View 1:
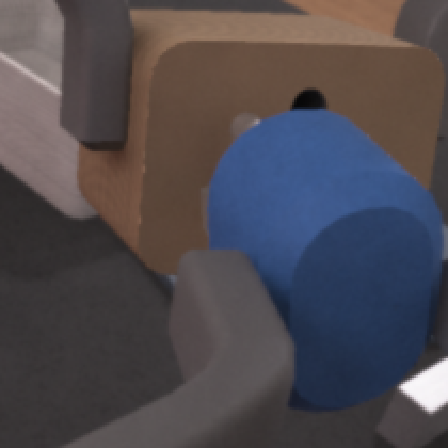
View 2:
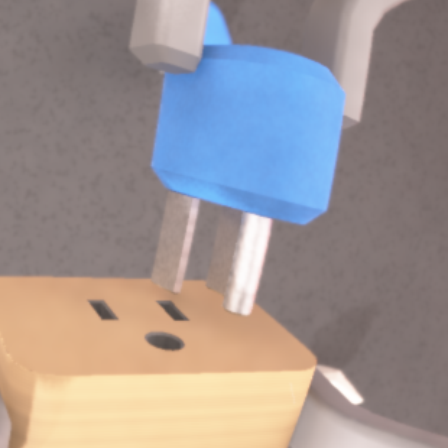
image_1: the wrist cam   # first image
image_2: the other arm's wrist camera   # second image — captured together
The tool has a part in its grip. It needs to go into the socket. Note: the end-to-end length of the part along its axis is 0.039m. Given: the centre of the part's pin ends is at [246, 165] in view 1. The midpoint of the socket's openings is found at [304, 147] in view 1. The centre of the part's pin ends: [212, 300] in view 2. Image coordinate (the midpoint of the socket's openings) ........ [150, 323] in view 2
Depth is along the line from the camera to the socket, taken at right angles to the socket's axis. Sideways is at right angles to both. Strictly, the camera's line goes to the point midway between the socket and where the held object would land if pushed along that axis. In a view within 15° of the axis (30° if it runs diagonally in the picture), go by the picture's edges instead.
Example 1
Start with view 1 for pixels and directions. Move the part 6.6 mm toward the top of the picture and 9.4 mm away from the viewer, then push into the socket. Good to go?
Not yet. Swing the part's tail end 9 degrees toward the top of the picture and 2 degrees away from the viewer, pivoting on its tip. Twist it 12 degrees clockwise, as seen from its tail end. Then make that move, and slide it straight in.

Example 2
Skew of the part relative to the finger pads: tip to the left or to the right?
left
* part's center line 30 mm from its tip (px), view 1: [329, 271]
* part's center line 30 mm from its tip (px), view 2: [248, 115]
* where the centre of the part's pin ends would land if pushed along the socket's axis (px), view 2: [207, 320]
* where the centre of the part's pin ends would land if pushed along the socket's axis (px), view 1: [235, 158]

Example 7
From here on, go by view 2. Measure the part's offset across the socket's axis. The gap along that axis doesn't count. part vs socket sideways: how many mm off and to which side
9.1 mm, right

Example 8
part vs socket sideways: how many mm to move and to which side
9.1 mm, left
